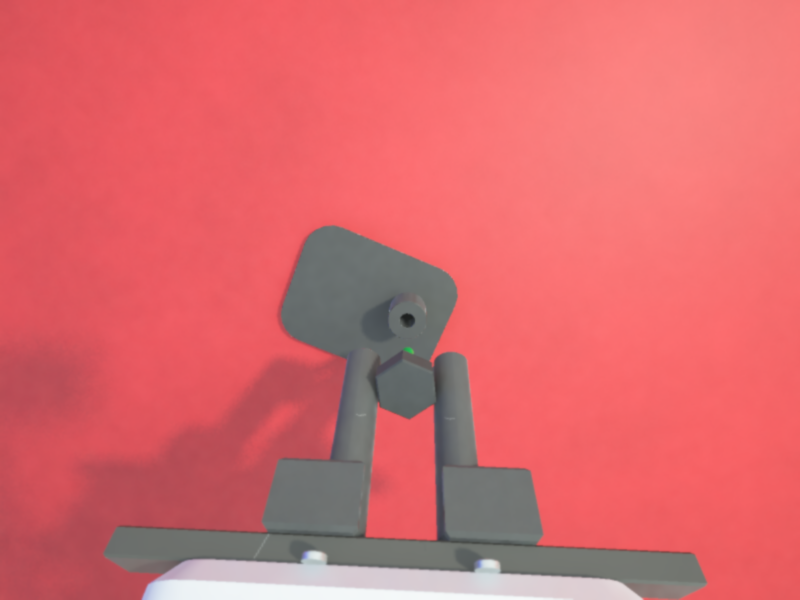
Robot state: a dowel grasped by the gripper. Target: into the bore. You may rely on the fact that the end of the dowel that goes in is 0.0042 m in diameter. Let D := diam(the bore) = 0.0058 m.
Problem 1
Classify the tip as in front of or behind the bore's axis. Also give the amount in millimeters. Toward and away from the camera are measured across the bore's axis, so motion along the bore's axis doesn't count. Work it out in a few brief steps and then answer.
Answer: Tip at (407, 352), bore at (407, 320)
Gap along the axis ≈ 17.7 mm
Pushed straight in, it lands at (408, 336)
Its miss has a component of 15.9 px away from the viewer
Scale that way ≈ 2.5 px/mm
Offset = 15.9 / 2.5 = 6.4 mm
So: Behind, 6.4 mm
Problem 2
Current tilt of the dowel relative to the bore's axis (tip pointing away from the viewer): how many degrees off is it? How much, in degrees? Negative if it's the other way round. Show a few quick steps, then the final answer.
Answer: If it were straight, the dowel would be seen about 21° from end-on
It's seen about 21° from end-on
Its rear end leans 21 - 21 = 0°
So: 0
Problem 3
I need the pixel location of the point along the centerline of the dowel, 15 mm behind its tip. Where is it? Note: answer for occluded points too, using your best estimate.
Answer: (406, 370)
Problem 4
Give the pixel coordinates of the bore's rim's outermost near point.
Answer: (407, 313)
